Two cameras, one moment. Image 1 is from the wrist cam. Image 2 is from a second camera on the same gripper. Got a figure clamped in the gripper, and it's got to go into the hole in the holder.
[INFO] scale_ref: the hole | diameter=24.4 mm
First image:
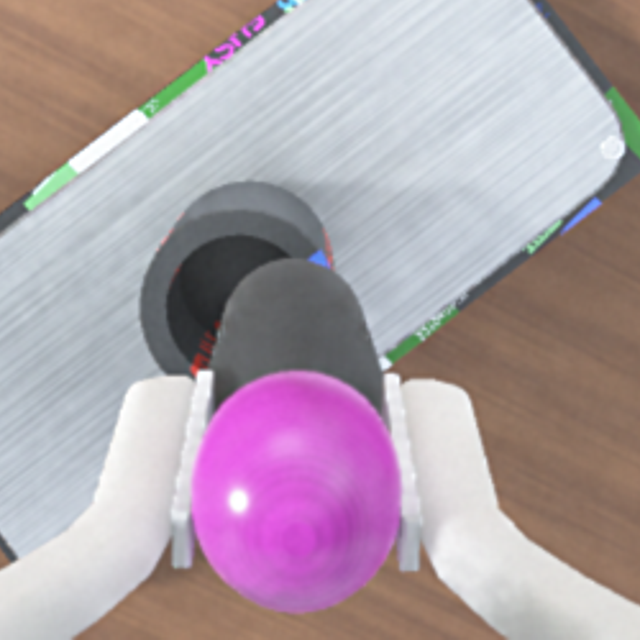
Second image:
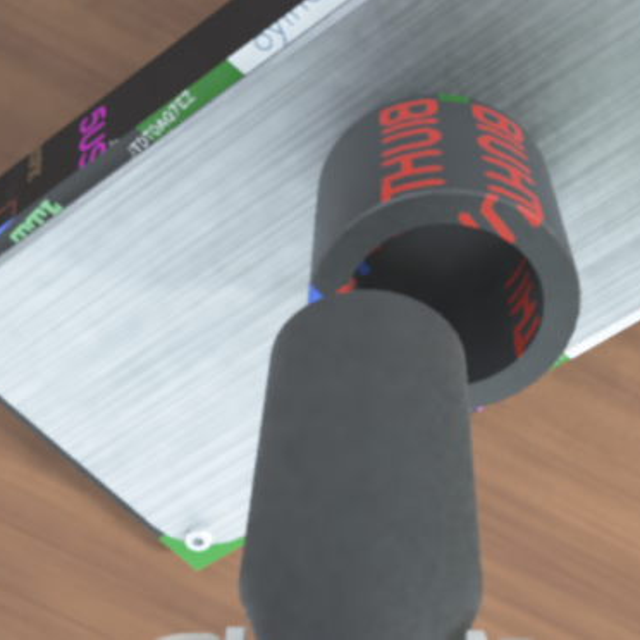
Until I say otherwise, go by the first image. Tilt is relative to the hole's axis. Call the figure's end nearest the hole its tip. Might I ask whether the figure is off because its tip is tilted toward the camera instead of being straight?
No
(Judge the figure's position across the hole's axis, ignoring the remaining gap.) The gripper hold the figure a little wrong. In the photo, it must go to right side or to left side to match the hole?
Left side
